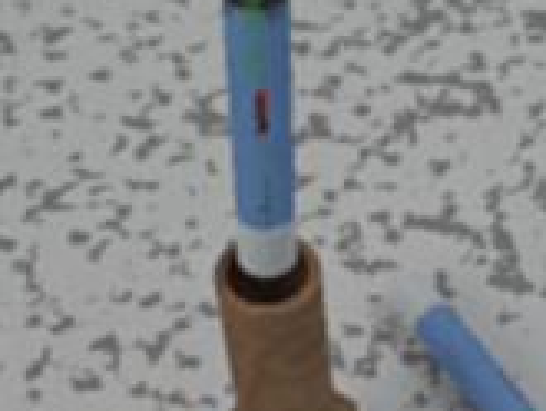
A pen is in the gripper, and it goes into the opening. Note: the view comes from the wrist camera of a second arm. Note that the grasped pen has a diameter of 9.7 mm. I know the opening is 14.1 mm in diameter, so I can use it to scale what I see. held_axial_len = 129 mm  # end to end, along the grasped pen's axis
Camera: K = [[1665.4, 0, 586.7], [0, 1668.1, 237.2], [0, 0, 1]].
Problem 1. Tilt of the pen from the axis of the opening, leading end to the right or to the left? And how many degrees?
Left, 3°
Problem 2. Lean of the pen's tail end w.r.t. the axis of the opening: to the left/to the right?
Right
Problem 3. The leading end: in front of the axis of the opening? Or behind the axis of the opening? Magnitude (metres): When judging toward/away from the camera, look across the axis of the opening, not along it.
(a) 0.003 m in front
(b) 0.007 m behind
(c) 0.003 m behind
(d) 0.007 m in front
c
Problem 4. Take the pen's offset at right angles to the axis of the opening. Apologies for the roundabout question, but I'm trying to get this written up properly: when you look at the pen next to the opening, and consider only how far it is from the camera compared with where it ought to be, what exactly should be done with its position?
Move it closer to the camera
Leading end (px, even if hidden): [267, 258]
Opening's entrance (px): [267, 272]
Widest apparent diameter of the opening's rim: 85 px
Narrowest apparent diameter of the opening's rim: 64 px
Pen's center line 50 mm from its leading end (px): [257, 42]
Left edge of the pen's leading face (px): [244, 260]
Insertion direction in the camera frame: [-0.06, 0.64, 0.76]
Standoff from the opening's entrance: 0.000 m
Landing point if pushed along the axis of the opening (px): [267, 259]
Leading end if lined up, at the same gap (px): [267, 271]
